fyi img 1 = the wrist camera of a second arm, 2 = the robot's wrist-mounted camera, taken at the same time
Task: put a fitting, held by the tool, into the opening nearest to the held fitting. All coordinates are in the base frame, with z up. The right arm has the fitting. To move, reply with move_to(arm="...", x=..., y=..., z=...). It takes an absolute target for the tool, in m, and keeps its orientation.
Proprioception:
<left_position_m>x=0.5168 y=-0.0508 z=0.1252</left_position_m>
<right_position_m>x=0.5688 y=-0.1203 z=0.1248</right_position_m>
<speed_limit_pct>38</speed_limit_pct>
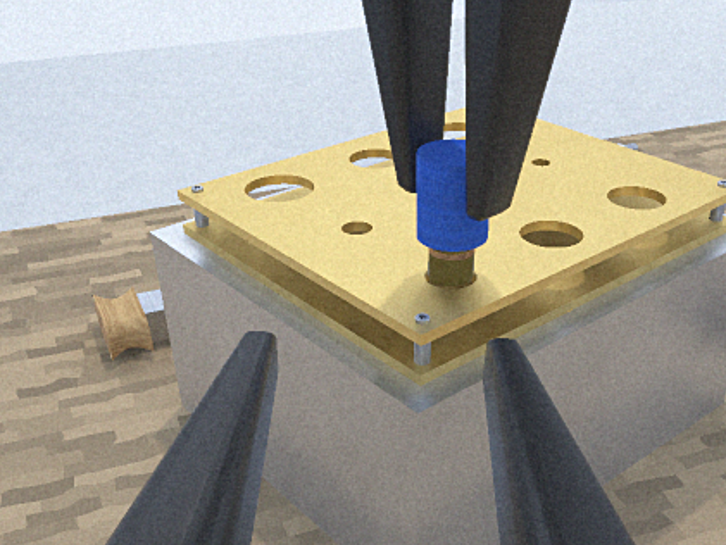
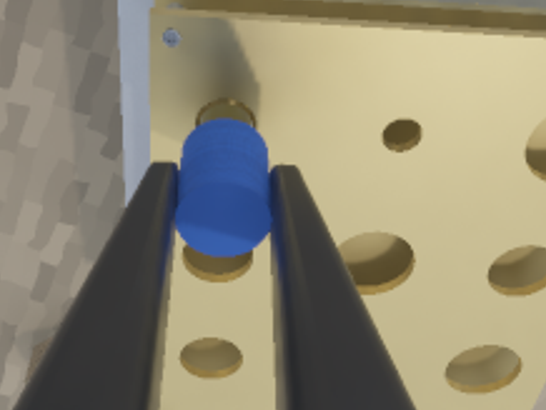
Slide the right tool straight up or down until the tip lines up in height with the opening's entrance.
move_to(arm="right", x=0.5688, y=-0.1203, z=0.1247)
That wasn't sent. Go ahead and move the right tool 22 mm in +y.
move_to(arm="right", x=0.5688, y=-0.0983, z=0.1248)
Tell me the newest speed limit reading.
38%
